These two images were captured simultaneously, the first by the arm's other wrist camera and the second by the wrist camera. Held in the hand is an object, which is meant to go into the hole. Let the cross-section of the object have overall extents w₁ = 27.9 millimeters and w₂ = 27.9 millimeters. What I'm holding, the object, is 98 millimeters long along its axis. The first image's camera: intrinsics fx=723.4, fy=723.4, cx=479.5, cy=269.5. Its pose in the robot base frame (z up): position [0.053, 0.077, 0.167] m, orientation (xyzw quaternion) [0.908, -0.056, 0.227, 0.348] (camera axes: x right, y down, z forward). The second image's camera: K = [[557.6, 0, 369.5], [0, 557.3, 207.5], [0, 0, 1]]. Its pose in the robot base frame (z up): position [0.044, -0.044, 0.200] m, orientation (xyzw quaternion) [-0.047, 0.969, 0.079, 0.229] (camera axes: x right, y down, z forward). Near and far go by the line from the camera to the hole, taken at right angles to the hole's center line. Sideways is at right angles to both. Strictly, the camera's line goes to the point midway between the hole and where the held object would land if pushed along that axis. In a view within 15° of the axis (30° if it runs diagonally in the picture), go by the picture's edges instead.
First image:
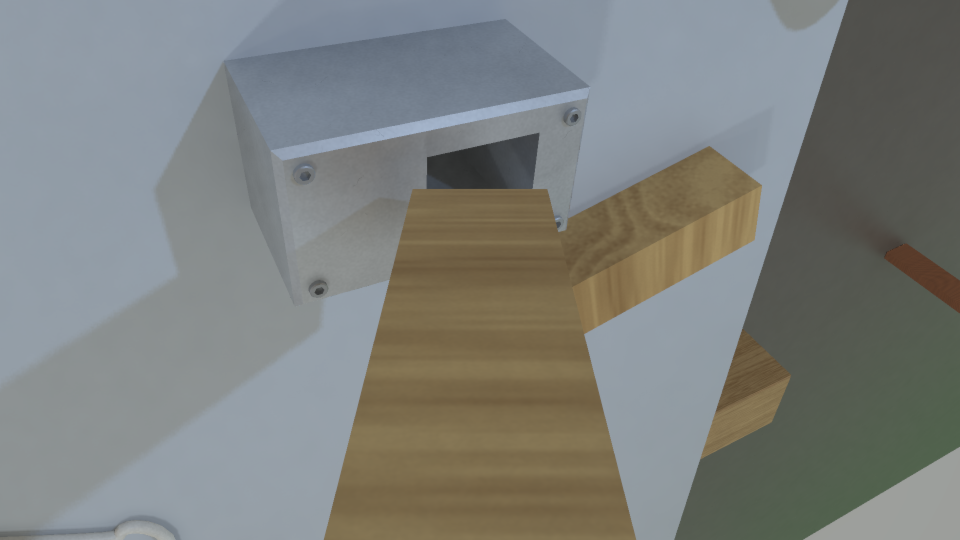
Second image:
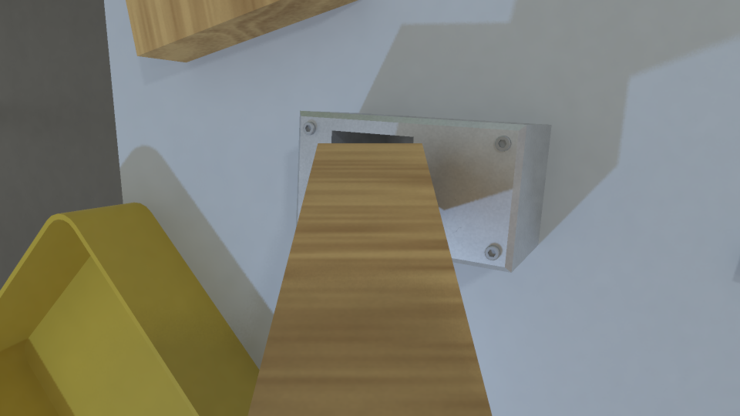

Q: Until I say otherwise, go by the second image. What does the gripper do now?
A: Tilt the object's tail end 22.7° toward the top of the picture and 22.4° away from the viewer, pivoting on its leading end. Shift the object 3.5 mm toward the top of the picture and 9.3 mm away from the viewer. Then guide it straight in.
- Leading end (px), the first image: [479, 250]
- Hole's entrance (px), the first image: [481, 196]
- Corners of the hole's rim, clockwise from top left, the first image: [426, 157], [539, 132], [527, 229], [426, 257]
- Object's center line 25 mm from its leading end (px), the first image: [479, 306]
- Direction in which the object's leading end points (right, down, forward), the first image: [0.00, -0.43, 0.90]
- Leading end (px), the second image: [370, 190]
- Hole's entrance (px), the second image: [368, 178]
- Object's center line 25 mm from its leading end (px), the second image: [370, 233]
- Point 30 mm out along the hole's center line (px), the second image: [318, 188]
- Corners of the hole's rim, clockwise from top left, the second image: [331, 130], [413, 136], [407, 229], [328, 217]
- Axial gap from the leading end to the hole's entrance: 18.7 mm
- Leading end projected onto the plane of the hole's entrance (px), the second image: [397, 184]
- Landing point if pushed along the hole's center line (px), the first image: [443, 203]
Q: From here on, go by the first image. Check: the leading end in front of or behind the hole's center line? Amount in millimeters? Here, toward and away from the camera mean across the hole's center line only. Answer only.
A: In front, 5.9 mm
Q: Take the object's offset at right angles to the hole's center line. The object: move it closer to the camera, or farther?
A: Farther
